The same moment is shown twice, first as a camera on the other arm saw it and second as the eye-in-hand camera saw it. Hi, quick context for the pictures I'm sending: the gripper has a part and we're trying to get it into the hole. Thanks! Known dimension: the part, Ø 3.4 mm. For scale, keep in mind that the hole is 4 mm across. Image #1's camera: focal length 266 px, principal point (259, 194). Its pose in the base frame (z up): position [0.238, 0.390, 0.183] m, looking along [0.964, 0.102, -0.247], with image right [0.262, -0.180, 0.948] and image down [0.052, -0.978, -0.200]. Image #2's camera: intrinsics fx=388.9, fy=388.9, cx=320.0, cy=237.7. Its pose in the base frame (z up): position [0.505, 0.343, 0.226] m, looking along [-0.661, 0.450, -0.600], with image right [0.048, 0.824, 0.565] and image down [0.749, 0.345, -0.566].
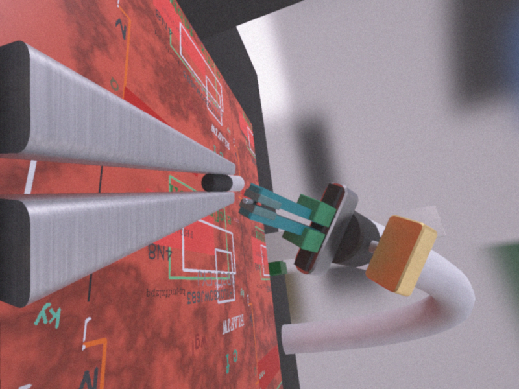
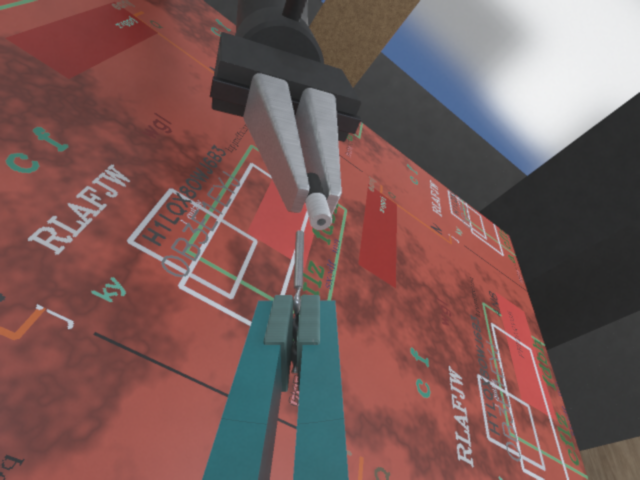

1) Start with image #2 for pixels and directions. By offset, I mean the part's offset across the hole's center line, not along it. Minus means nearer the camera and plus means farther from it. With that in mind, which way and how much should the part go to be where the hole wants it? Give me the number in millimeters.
+5.6 mm

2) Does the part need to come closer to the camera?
No.

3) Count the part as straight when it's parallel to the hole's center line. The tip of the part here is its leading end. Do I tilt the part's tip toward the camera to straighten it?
No.

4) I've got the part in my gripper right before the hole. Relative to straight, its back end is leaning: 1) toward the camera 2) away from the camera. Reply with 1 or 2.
2

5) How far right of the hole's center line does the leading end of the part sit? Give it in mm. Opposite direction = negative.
-9.4

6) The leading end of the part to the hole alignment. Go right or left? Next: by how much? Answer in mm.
right, 9.4 mm

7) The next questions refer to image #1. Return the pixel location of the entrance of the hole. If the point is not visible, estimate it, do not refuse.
(237, 183)

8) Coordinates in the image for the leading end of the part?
(244, 200)

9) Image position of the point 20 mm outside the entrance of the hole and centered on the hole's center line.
(251, 184)

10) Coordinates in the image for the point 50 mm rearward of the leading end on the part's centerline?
(255, 202)

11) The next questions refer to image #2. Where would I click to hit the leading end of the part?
(299, 232)

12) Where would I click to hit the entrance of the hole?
(321, 222)

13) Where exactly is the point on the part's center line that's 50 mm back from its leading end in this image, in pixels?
(295, 359)

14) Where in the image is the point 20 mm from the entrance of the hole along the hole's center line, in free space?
(330, 255)

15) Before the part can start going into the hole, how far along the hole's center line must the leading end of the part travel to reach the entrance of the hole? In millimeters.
9.4 mm

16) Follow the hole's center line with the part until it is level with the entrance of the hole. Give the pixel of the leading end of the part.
(296, 217)

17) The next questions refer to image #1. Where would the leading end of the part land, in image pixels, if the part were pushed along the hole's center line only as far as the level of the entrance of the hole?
(237, 201)
